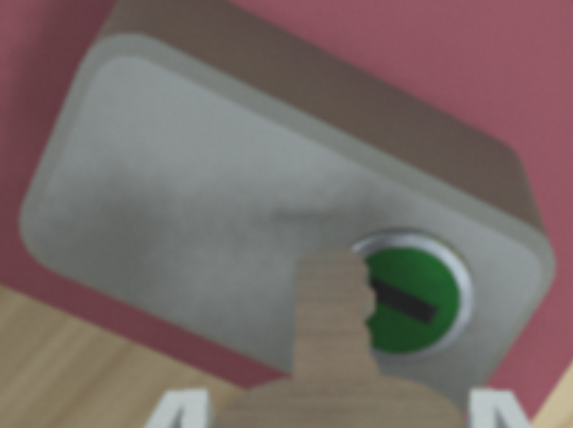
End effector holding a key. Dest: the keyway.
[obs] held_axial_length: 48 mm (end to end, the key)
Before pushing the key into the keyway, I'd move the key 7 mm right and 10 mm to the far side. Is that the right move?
No. Swing the key's rear end 6 degrees to the near side, pivoting on its tip. Roll it 28 degrees clockwise, as seen from its rear end. Then make that move, and guide it straight in.
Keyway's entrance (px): (400, 301)
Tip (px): (335, 252)
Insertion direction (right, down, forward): [-0.03, -0.52, 0.85]
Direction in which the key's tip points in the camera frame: [-0.04, -0.60, 0.80]
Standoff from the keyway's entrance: 7 mm
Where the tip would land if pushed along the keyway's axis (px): (335, 225)
